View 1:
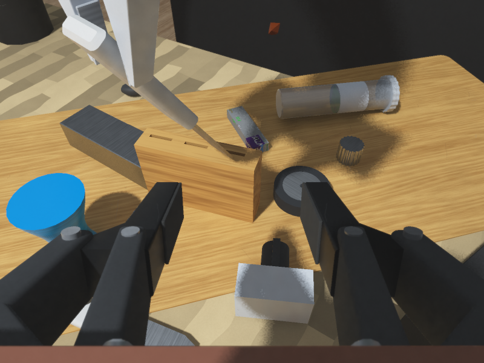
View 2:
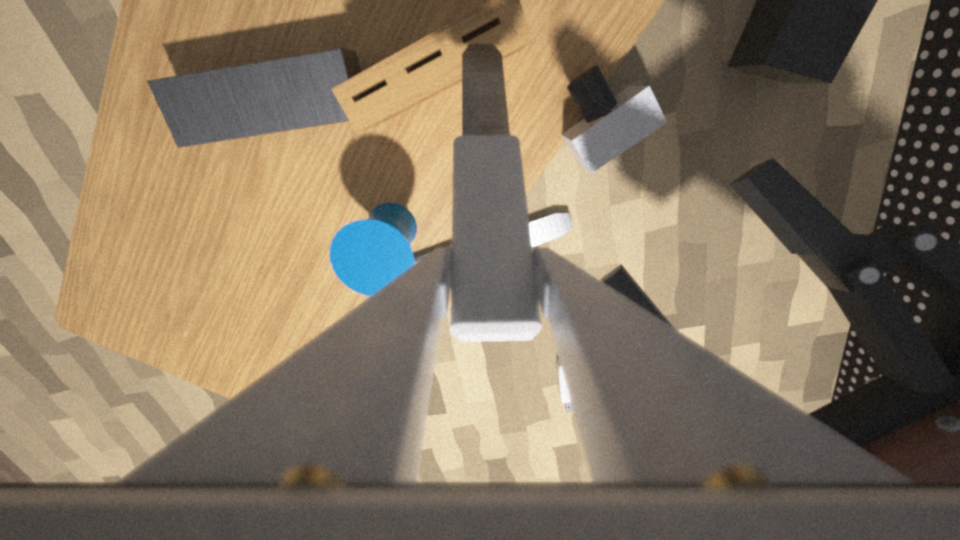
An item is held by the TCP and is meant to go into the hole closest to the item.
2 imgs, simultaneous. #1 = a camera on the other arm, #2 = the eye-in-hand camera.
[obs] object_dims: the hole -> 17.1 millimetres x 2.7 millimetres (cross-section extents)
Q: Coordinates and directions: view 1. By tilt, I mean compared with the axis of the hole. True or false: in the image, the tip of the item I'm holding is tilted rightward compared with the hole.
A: True
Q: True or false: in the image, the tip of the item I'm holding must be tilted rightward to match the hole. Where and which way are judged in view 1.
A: False
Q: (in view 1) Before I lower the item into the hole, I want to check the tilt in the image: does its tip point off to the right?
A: Yes
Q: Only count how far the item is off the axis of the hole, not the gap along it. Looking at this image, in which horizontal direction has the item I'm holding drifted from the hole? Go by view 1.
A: To the left.
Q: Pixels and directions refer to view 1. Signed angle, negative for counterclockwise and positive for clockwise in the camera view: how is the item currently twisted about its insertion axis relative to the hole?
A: 25°
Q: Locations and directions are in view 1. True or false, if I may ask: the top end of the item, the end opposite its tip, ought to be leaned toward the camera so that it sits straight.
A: False
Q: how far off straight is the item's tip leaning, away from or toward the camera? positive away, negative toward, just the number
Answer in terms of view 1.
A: +25°
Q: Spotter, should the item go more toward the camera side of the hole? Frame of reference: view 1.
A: No
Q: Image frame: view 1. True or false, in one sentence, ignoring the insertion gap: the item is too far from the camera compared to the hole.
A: False, it is not too far from the camera.
